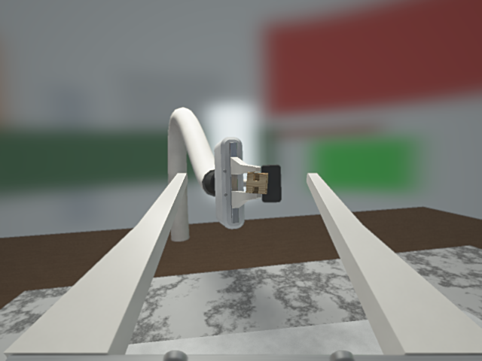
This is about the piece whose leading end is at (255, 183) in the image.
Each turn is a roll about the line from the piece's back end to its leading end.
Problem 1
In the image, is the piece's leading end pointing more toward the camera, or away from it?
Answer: Toward
